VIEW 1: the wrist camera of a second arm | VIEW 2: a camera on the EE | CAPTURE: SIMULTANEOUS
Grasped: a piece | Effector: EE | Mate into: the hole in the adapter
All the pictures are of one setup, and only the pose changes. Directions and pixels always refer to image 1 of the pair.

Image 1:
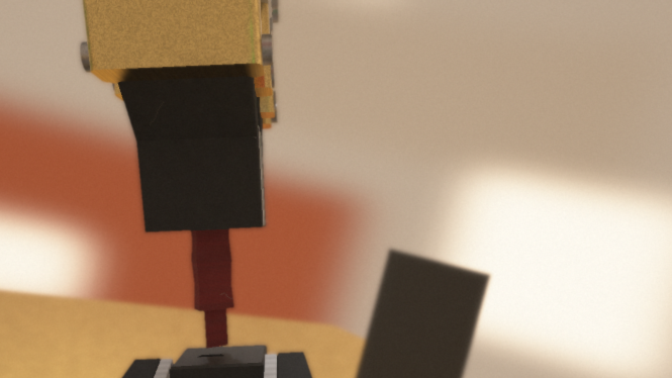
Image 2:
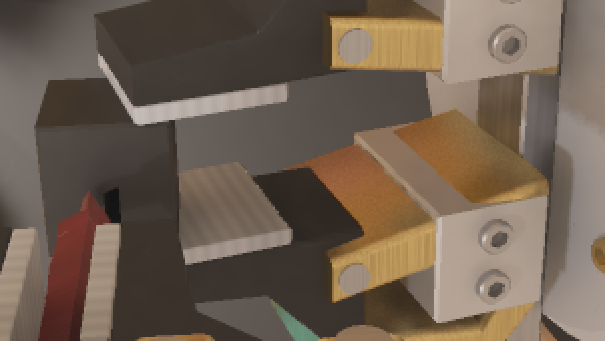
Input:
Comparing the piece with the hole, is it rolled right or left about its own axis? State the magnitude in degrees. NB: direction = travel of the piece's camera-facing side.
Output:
Right, 25°
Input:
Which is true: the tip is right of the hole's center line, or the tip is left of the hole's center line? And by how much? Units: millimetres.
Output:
Right, 1 mm
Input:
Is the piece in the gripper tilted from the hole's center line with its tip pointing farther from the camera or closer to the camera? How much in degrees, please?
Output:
0°
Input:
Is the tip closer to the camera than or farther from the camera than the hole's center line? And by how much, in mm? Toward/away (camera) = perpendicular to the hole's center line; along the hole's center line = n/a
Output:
Farther, 2 mm
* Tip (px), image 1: [216, 346]

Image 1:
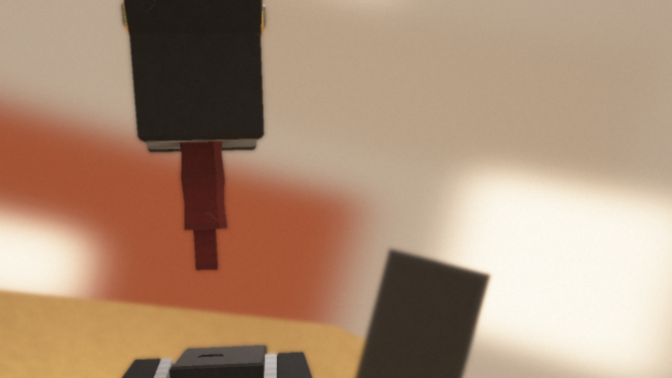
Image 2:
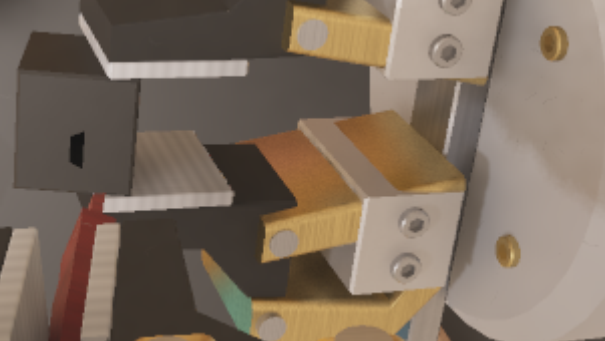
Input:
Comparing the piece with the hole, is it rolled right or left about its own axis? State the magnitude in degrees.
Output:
Left, 17°
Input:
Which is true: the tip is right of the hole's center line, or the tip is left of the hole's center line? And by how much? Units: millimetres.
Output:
0 mm
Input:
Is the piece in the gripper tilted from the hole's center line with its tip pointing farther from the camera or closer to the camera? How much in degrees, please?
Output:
0°
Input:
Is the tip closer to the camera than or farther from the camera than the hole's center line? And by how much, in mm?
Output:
Closer, 4 mm
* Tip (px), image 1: [208, 270]

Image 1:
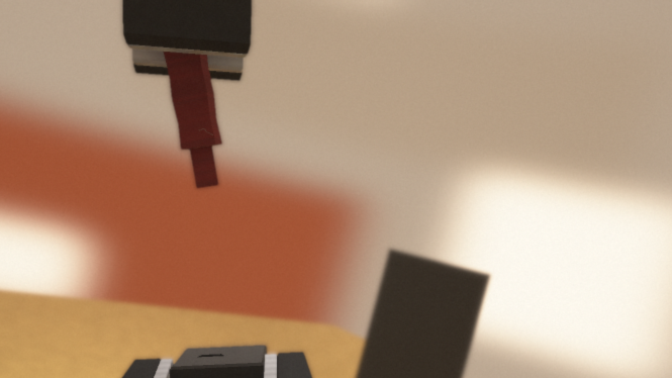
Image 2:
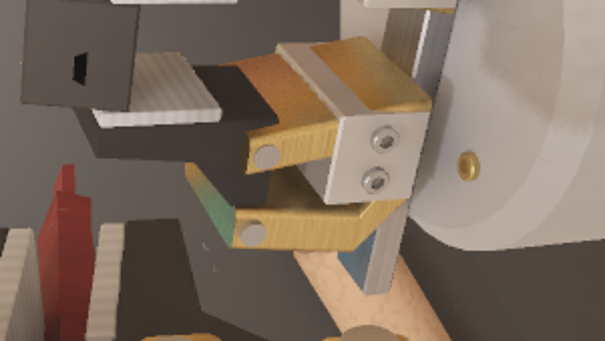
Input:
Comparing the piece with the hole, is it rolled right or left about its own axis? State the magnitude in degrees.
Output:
Left, 14°
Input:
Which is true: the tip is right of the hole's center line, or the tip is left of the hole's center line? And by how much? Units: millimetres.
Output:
Right, 1 mm
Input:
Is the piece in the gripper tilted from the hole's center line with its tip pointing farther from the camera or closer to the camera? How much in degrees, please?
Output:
Farther, 4°
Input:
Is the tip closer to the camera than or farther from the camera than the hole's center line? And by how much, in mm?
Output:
Farther, 1 mm
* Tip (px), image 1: [208, 187]
